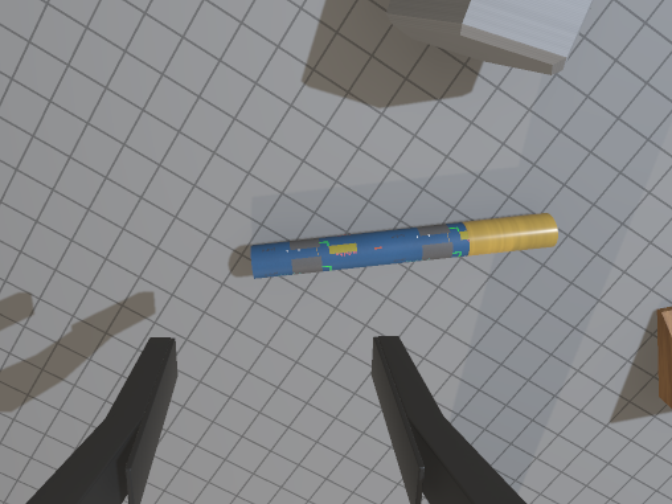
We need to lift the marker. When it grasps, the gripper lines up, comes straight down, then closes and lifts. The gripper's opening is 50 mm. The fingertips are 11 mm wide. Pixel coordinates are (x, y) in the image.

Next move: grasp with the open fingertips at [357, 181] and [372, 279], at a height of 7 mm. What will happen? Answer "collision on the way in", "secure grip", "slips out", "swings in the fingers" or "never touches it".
secure grip
